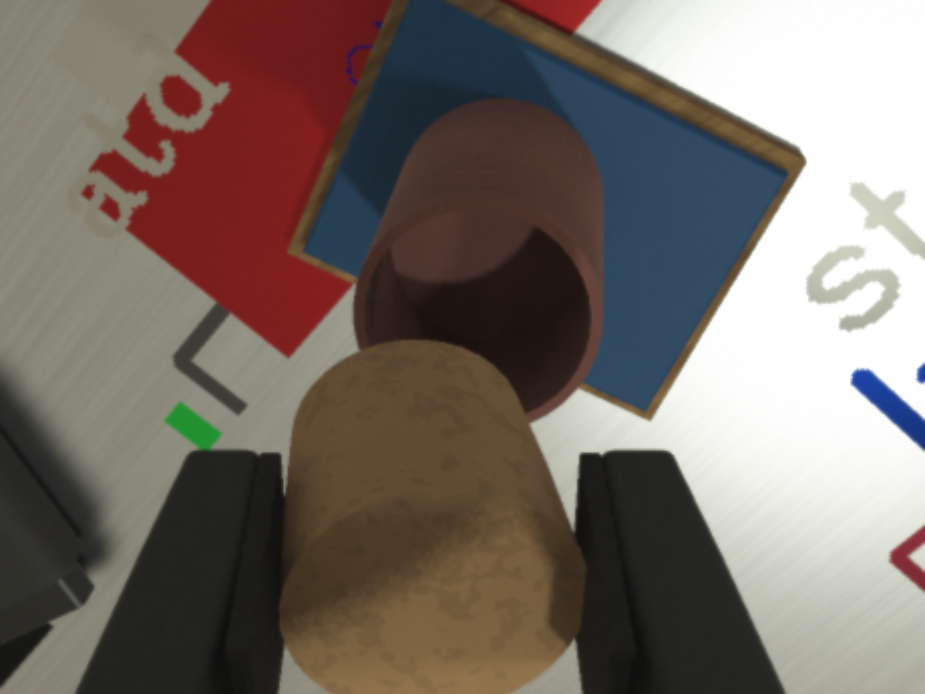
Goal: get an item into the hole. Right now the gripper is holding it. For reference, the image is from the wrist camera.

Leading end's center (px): (408, 437)
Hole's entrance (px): (476, 320)
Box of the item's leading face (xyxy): [291, 339, 522, 525]
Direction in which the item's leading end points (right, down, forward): [-0.11, -0.66, 0.74]
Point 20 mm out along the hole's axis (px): (462, 393)
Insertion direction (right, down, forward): [0.10, -0.51, 0.85]
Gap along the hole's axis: 27 mm
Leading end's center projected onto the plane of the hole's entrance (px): (435, 331)

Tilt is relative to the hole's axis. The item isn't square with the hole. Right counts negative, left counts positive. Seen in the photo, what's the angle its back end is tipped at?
-14.0°

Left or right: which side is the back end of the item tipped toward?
Right

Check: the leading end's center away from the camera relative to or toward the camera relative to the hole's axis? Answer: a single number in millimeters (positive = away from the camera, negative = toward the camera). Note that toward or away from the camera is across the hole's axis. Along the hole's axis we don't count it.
3

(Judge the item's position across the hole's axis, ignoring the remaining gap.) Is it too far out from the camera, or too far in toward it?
Too far out from the camera, 3 mm.

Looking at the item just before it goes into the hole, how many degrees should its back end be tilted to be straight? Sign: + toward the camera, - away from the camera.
+8.3°
